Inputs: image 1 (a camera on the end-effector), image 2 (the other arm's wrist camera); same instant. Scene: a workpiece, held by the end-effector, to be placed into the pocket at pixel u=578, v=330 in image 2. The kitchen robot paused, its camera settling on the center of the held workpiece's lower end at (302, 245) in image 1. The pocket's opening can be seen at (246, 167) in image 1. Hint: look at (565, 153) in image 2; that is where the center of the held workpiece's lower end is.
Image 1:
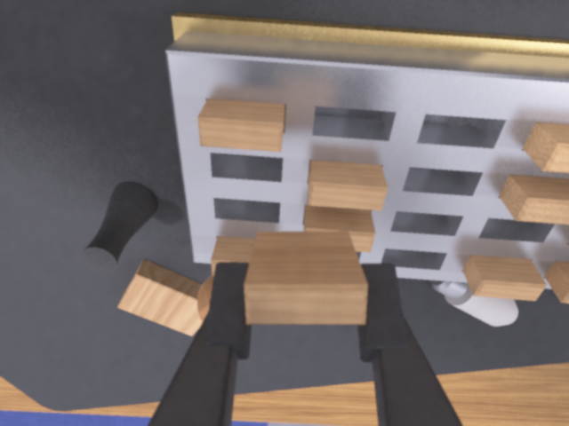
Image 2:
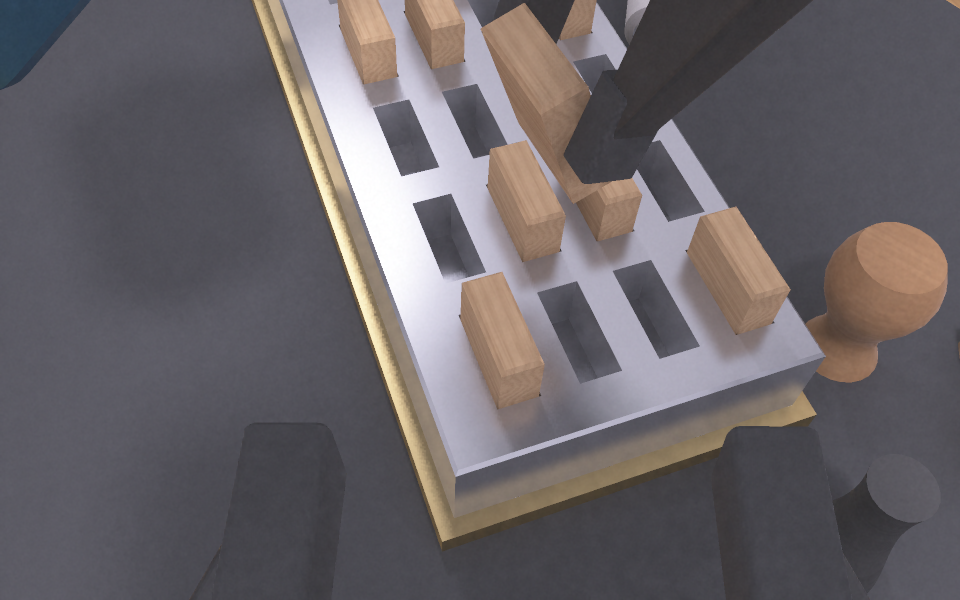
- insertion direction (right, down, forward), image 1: [0.05, -0.62, 0.79]
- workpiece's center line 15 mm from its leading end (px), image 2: (549, 106)
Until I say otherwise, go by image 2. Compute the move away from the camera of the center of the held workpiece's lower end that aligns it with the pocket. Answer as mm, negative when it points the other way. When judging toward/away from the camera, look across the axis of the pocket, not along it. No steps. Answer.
-17.4
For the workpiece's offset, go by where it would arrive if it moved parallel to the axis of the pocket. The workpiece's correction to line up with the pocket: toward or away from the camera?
Toward
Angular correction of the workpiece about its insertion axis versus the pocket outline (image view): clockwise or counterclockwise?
clockwise
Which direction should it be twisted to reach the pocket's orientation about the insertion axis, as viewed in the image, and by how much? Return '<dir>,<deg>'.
clockwise,5
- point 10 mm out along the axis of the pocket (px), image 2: (584, 305)
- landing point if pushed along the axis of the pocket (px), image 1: (304, 174)
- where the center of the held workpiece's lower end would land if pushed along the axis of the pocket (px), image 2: (548, 260)
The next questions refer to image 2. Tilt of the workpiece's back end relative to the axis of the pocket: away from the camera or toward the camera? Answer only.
toward
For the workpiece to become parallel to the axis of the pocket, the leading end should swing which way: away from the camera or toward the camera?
toward
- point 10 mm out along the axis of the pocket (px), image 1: (242, 183)
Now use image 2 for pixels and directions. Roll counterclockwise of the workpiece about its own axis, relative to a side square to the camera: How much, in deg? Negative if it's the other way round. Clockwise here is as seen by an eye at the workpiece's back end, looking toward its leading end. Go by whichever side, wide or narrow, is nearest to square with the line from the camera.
13
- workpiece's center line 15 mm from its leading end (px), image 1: (304, 271)
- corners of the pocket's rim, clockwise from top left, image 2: (536, 292), (576, 281), (622, 370), (580, 383)
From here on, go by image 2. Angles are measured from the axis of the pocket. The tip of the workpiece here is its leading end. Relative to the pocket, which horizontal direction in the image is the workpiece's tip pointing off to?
Right
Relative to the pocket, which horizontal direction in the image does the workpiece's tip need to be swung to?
Left
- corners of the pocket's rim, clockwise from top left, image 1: (209, 152), (283, 157), (281, 182), (211, 177)
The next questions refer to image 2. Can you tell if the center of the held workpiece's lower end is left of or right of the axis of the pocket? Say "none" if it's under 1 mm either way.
left
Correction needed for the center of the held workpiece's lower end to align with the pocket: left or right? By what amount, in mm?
9.7 mm right
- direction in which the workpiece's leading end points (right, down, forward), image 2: [0.28, 0.43, 0.86]
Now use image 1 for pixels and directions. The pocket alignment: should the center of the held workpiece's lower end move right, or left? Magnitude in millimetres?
19.9 mm left
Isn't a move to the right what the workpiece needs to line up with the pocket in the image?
No
